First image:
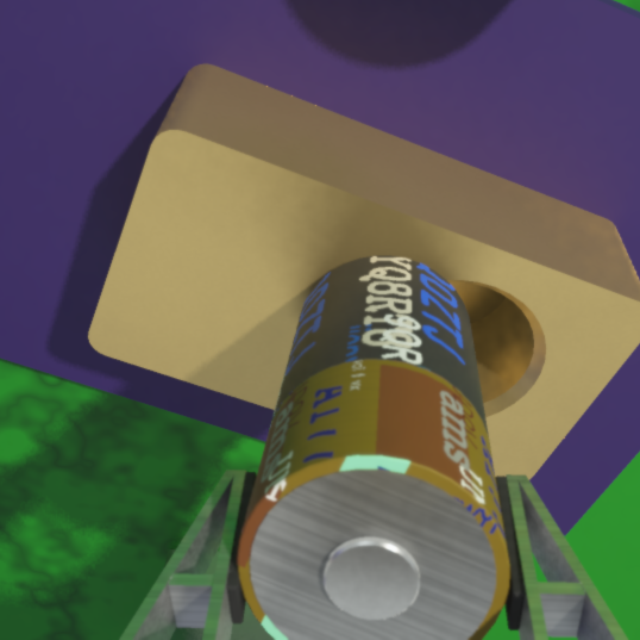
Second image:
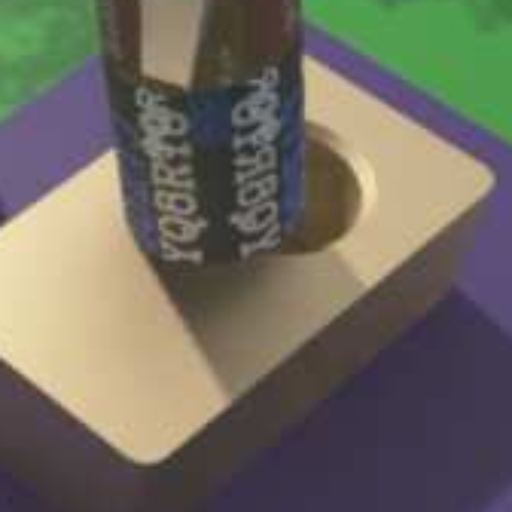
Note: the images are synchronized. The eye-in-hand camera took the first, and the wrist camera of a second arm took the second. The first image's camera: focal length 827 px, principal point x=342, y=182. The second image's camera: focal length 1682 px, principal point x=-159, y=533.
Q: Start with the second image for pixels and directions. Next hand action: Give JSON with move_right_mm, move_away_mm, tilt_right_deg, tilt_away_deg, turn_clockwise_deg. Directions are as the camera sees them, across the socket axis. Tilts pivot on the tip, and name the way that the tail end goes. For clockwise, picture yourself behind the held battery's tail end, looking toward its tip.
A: {"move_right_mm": 9.9, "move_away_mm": 12.2, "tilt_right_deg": 13, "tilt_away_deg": 0, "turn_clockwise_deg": 0}
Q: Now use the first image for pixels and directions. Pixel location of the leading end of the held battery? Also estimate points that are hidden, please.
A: x=384, y=335
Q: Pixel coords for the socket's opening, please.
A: x=450, y=355
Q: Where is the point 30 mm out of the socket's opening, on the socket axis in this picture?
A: x=463, y=479
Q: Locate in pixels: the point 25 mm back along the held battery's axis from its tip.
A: x=380, y=408
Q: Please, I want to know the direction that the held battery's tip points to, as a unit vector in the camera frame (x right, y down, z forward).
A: [0.07, -0.30, 0.95]
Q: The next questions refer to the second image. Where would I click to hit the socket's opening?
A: x=275, y=181
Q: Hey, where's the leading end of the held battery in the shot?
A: x=214, y=201
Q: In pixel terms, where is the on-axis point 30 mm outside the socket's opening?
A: x=309, y=54
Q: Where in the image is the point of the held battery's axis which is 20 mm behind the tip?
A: x=207, y=115
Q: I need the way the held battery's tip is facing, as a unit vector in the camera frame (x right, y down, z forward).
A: [0.24, 0.60, 0.77]
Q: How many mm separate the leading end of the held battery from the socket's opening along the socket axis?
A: 3.7 mm
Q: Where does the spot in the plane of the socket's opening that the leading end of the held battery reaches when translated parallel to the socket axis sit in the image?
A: x=211, y=215
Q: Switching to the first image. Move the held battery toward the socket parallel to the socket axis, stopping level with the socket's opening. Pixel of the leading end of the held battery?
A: x=384, y=322
